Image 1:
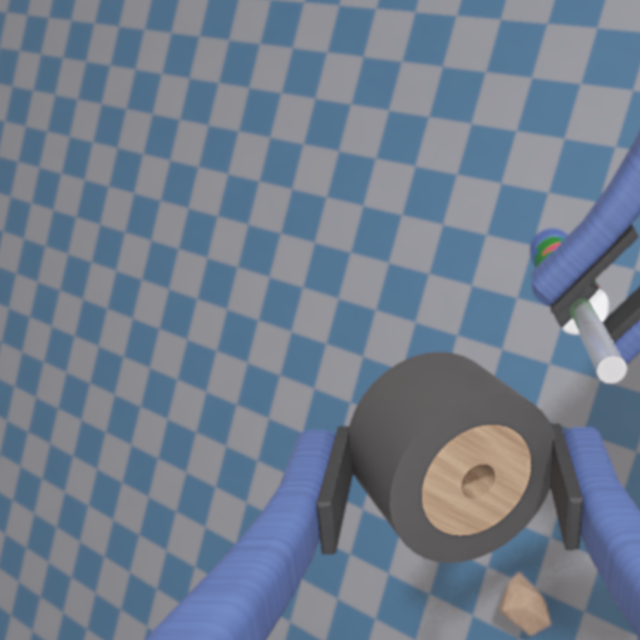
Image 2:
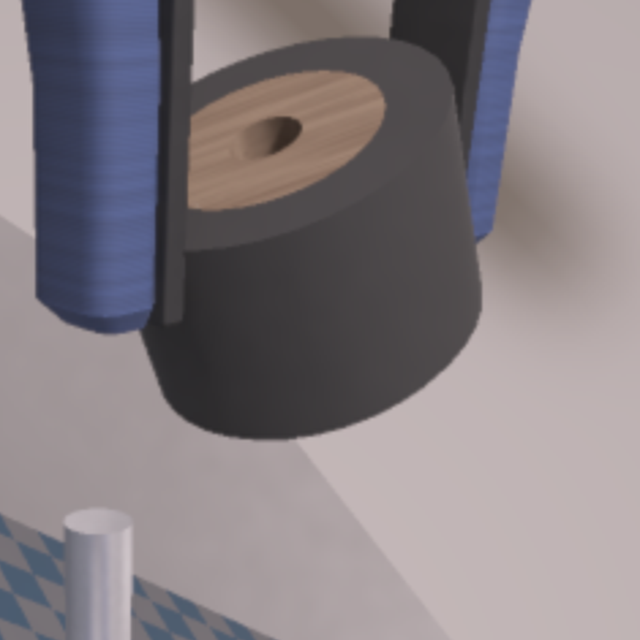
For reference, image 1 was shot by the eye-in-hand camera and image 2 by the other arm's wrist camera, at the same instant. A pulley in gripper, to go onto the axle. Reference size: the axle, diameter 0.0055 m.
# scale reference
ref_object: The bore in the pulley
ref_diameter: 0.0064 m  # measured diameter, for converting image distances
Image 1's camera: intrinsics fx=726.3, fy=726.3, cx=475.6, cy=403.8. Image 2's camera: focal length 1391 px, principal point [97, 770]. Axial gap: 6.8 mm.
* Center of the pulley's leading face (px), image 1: [425, 429]
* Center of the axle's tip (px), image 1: [611, 369]
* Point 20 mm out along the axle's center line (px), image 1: [636, 418]
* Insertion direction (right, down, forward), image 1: [-0.04, -0.45, 0.89]
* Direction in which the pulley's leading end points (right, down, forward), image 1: [-0.48, -0.39, 0.79]
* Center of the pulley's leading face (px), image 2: [316, 336]
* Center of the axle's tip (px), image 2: [98, 521]
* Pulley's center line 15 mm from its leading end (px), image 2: [279, 195]
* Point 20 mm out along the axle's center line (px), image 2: [98, 262]
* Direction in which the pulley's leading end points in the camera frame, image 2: [0.33, 0.60, 0.73]
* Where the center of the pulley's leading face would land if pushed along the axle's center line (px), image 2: [310, 405]
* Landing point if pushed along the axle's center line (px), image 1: [426, 413]
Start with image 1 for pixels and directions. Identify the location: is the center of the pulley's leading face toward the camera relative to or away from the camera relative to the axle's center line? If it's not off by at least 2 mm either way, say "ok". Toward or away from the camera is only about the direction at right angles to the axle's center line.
ok
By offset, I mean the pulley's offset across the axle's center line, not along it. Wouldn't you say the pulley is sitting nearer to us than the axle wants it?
No
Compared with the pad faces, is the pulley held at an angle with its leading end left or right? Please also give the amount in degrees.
26° left
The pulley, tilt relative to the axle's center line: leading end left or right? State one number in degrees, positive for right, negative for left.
-26
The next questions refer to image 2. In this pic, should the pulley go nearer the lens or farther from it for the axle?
Nearer
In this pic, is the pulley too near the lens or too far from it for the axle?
Too far
